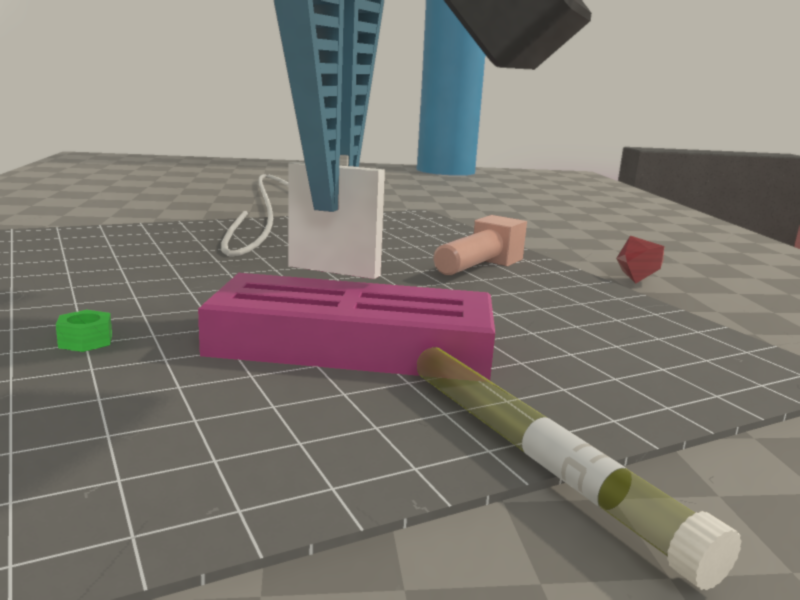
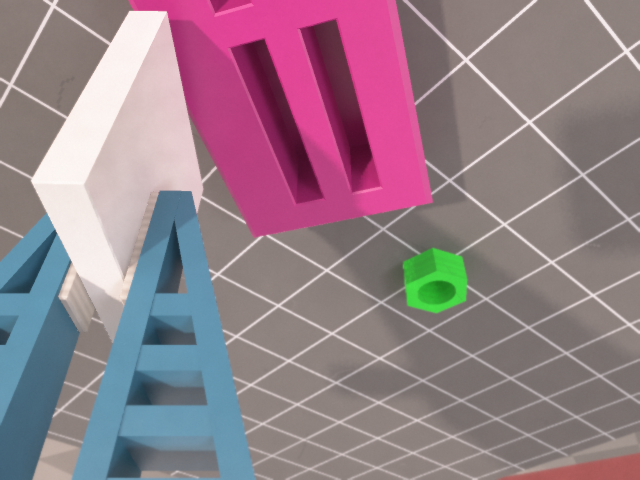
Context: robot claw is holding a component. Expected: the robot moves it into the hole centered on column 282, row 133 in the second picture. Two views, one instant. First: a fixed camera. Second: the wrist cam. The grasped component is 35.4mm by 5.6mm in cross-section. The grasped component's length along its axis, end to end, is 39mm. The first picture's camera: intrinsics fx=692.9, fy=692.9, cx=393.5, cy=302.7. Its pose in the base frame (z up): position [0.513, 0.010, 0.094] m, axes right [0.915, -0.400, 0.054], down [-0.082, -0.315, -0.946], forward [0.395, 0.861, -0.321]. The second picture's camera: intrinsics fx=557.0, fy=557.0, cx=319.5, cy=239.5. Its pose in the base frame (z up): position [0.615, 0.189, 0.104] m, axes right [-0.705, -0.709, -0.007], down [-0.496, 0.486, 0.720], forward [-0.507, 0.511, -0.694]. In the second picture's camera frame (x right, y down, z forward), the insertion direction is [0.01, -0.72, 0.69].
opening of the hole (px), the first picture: [294, 288]
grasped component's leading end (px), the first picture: [333, 271]
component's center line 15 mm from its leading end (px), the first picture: [334, 231]
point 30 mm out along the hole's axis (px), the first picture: [294, 205]
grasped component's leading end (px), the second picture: [171, 111]
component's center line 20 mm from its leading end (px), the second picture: [143, 188]
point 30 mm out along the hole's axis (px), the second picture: [271, 252]
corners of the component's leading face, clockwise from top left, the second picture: [130, 10], [167, 10], [203, 188], [175, 187]
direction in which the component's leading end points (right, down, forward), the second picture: [0.03, -0.73, 0.68]
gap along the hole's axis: 2.9 mm
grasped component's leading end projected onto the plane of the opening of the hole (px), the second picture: [174, 101]
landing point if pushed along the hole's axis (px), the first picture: [333, 278]

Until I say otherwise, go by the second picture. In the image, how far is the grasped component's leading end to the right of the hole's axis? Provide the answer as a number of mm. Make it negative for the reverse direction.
-19.7

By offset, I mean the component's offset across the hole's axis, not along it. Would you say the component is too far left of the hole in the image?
Yes

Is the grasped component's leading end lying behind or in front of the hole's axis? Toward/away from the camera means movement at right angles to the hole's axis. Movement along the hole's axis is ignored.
in front

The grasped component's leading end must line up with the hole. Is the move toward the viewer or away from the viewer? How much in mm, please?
0.9 mm away

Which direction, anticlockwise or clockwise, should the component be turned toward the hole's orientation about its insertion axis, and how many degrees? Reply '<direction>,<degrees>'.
anticlockwise,15.8

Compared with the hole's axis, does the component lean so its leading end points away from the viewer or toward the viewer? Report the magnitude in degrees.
1.4 degrees toward

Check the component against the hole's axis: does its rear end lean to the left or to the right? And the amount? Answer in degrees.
1.0 degrees left

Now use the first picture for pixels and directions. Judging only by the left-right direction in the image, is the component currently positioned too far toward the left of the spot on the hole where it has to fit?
No

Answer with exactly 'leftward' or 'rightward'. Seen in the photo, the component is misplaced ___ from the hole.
rightward
